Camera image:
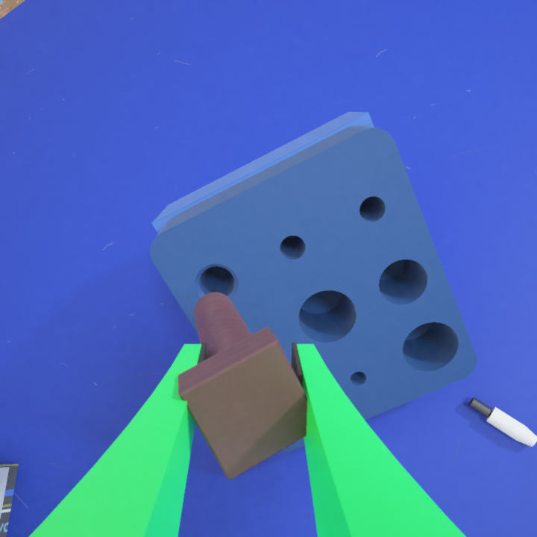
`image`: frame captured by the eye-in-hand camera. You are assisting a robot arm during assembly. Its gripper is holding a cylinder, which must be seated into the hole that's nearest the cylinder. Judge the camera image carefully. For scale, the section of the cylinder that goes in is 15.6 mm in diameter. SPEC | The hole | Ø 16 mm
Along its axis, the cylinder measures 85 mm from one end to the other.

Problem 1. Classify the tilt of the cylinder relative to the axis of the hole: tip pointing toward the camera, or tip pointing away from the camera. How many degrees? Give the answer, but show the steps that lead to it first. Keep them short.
Tip at (214, 311)
50 mm back along its center line: (230, 353)
If it were straight, that would be at (199, 386)
The difference has a component of 34.2 px toward the camera
At about 3.06 px/mm, that's 34.2 / 3.06 = 11.2 mm
Its rear end leans asin(11.2 / 50) = 13° that way, so its tip points away from the camera
=> Away, 13°
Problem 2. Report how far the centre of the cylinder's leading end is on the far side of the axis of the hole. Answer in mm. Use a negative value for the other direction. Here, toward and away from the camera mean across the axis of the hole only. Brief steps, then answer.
Tip at (214, 311), hole at (216, 284)
Gap along the axis ≈ 28.5 mm
Pushed straight in, it lands at (219, 284)
Its miss has a component of 0.8 px toward the camera
Scale that way ≈ 2.05 px/mm
Offset = 0.8 / 2.05 = 0.4 mm
=> -0.4
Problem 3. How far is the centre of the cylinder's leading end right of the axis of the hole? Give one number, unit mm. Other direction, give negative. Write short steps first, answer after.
Tip at (214, 311), hole at (216, 284)
Gap along the axis ≈ 28.5 mm
Pushed straight in, it lands at (219, 284)
Its miss has a component of 2.6 px right
Scale that way ≈ 2.22 px/mm
Offset = 2.6 / 2.22 = 1.2 mm
=> 1.2
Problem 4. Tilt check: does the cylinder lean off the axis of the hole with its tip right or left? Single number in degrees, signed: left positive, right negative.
8
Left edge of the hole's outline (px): (199, 281)
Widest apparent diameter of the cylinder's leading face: 33 px
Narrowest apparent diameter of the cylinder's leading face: 32 px
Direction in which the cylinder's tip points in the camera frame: [-0.21, -0.15, 0.97]
